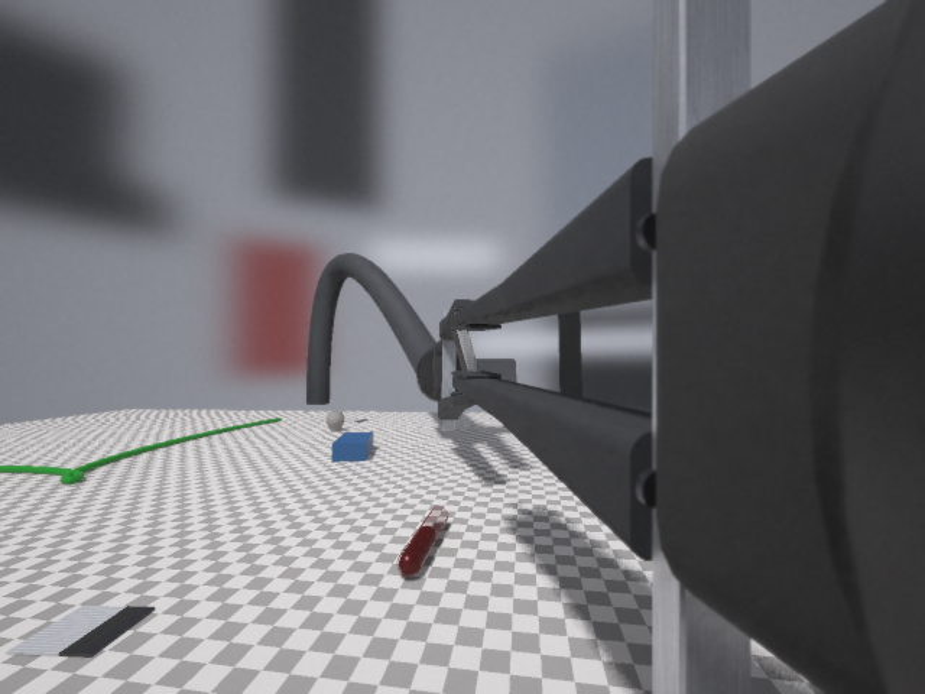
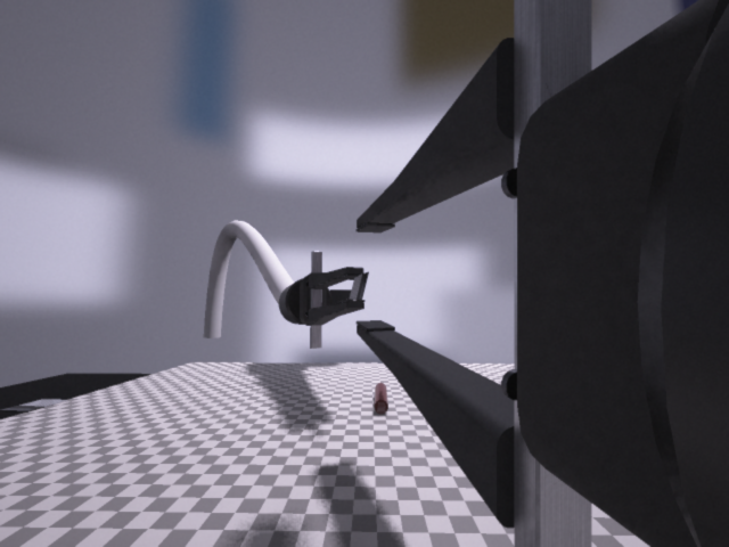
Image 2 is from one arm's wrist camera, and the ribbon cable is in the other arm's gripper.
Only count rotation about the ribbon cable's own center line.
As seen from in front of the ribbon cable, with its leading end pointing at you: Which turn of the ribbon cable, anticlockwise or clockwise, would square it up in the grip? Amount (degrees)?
16° anticlockwise

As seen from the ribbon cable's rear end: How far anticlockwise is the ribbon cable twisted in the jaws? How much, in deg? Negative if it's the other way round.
16

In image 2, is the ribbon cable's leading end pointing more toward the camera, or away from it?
Toward

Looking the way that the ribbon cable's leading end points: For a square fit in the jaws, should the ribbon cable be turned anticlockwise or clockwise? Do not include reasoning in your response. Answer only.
Clockwise
